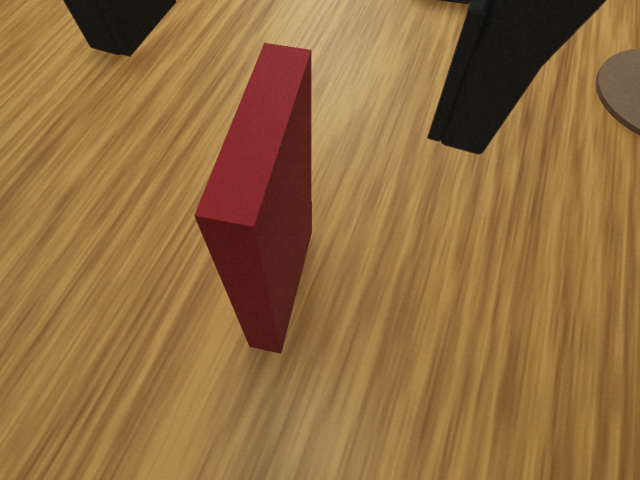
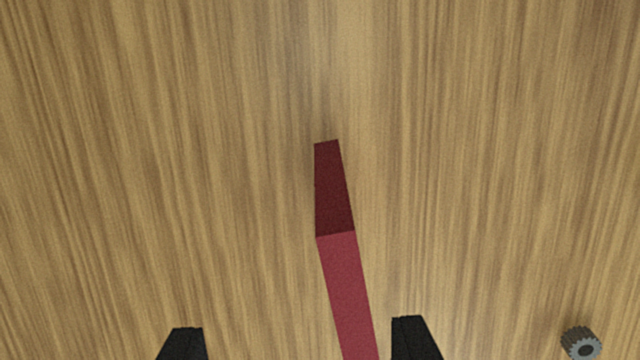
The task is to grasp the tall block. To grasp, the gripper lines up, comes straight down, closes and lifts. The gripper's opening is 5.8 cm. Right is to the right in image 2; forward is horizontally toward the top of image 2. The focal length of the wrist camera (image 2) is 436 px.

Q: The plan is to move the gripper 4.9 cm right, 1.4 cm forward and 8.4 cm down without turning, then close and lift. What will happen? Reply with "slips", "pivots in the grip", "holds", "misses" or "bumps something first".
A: bumps something first

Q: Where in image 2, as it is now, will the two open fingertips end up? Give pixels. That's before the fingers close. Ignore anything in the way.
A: [345, 196] and [464, 190]

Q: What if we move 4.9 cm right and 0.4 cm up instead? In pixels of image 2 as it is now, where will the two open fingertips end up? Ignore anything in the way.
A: [364, 357] and [552, 347]
